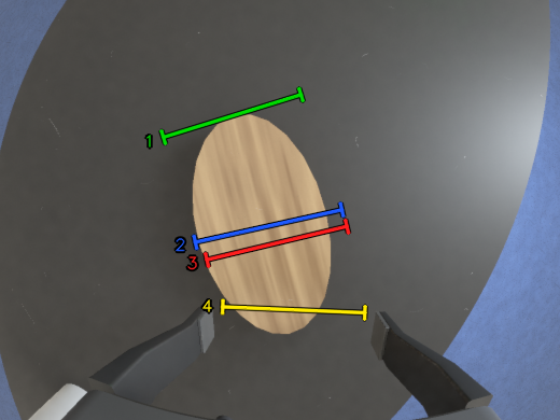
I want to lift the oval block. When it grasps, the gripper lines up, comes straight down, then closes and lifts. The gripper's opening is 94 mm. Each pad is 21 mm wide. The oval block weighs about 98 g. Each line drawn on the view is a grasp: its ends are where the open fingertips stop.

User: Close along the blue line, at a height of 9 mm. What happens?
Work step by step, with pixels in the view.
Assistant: Open fingertips: [195, 242] and [341, 209]
Way in: clear.
The fingers overlap it by 12 mm from their tips.
Width at the pads: 75 mm
Once gripped, the pads press on it head-on.
Weight: about 98 g
Center of mass: [262, 226], 0 mm horizontally from the middle of where it's gripped
The pads can hold that.
Answer: It's held firmly, and lifts cleanly.
